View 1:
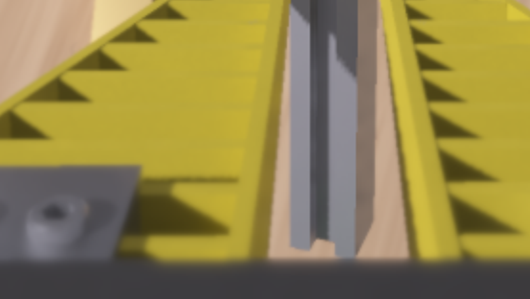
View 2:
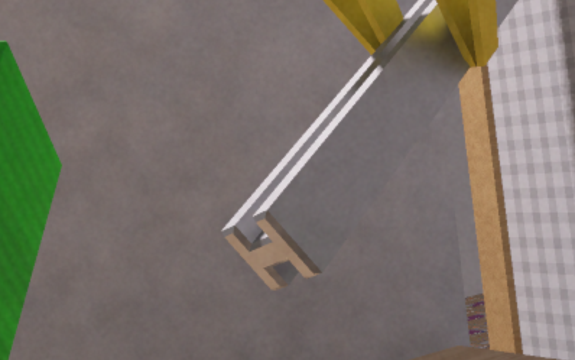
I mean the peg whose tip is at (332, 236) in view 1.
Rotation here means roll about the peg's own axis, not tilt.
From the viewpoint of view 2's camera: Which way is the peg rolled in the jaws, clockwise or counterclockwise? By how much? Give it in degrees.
19 degrees counterclockwise
